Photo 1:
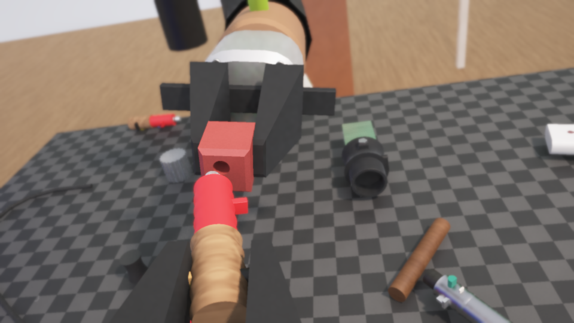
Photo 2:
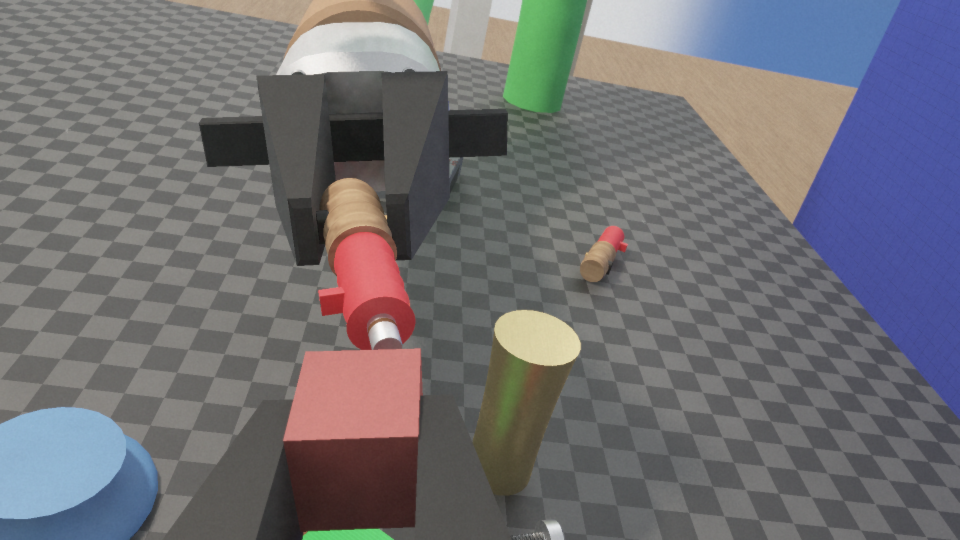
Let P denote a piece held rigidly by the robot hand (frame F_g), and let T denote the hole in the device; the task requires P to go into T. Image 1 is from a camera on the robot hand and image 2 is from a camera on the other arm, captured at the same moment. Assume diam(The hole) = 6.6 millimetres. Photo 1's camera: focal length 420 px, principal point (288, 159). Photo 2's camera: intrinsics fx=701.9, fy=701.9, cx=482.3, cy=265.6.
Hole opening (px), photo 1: (221, 167)
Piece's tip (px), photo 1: (212, 177)
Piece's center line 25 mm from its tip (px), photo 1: (215, 222)
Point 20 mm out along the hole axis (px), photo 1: (211, 201)
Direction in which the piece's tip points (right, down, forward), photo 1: [-0.18, -0.54, 0.82]
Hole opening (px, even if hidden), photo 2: (374, 376)
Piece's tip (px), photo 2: (387, 349)
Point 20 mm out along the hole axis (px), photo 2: (381, 311)
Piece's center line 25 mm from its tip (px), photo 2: (368, 278)
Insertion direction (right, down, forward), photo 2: [0.06, 0.52, -0.85]
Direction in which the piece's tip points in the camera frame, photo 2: [0.27, 0.52, -0.81]
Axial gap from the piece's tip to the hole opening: 0.007 m
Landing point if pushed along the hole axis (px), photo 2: (385, 373)
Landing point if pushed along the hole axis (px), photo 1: (215, 166)
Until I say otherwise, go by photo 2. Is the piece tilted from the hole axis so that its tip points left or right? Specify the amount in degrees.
13 degrees right
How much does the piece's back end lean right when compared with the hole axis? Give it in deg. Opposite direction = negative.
-13
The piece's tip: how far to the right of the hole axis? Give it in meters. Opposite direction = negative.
+0.002
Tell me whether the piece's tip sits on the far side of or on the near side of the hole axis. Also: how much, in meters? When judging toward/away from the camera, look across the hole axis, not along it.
0.001 m to the near side
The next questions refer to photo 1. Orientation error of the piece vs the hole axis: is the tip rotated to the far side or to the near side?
Far side
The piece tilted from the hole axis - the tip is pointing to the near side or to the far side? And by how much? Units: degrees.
5 degrees to the far side
